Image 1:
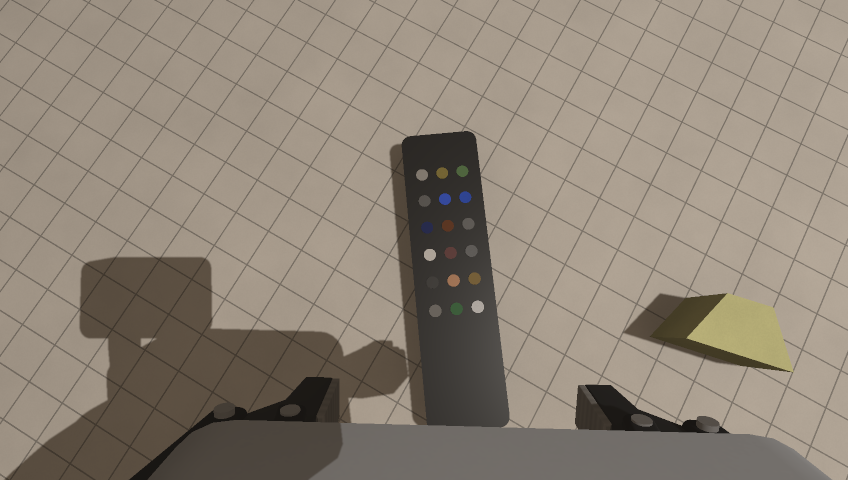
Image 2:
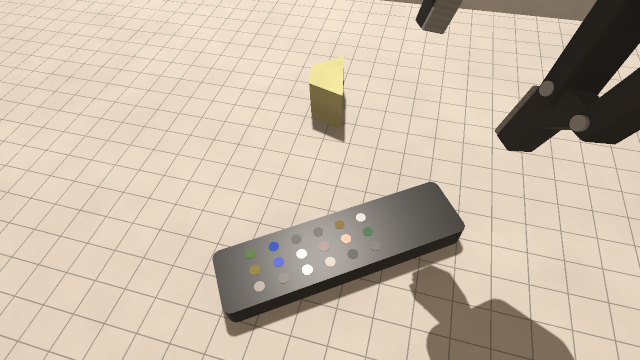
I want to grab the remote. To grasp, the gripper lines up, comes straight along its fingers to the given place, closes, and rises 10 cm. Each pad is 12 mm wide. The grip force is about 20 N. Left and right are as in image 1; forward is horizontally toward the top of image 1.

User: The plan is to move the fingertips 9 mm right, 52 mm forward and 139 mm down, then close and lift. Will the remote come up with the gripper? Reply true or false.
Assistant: true

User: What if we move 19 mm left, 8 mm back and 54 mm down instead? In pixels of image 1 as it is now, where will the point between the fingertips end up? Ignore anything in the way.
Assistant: [398, 400]

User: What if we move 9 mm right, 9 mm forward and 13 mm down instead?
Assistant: [484, 363]

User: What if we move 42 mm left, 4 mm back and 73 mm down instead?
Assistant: [347, 383]

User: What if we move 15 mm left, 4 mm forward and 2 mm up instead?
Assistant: [404, 387]

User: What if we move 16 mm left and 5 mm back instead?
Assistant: [400, 420]

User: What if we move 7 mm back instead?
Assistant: [459, 425]

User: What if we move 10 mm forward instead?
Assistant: [457, 362]
